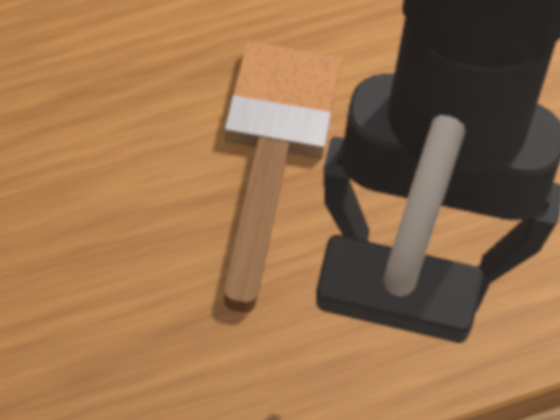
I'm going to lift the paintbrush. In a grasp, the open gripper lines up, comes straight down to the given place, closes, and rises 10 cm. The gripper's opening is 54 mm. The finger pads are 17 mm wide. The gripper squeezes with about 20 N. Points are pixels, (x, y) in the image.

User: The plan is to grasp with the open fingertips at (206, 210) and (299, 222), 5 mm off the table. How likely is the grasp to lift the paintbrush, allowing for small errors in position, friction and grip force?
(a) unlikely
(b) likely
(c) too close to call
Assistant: b
